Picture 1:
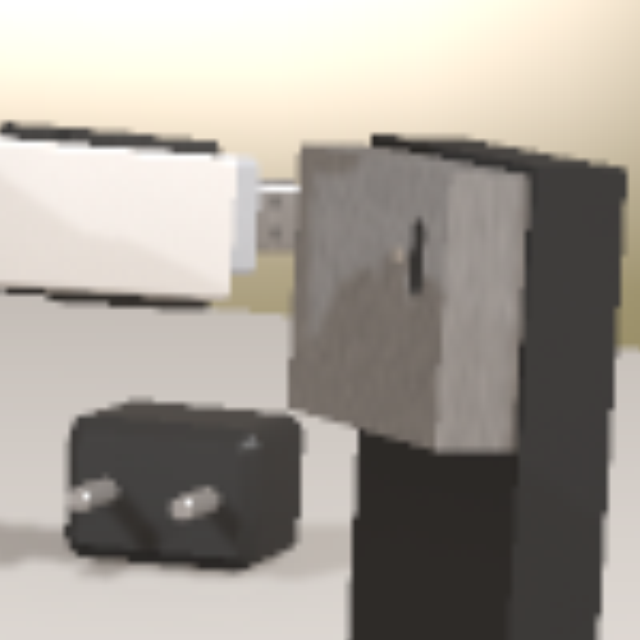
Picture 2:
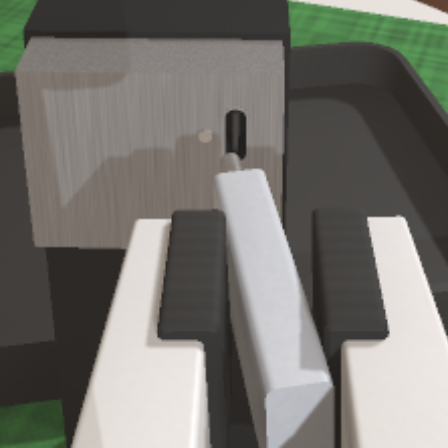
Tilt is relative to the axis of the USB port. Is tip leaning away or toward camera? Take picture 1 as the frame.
away
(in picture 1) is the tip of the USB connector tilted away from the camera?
yes
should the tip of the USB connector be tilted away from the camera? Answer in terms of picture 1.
no
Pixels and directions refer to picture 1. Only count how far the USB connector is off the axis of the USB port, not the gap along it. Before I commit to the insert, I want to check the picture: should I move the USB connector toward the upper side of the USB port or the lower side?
Move it toward the lower side in the picture.
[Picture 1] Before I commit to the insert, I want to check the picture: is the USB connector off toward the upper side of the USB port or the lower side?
It's off toward the upper side in the picture.
